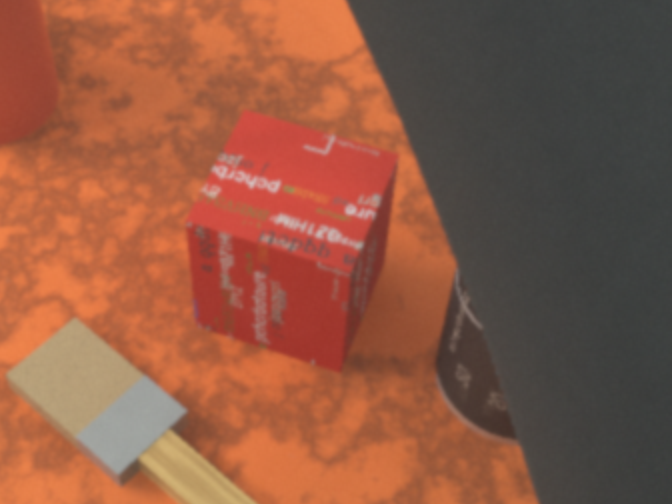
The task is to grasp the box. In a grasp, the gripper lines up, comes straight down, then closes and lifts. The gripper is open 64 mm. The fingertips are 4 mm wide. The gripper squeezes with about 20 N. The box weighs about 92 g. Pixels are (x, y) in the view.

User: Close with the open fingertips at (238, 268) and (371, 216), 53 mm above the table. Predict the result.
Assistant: A finger hits the box on the way in.
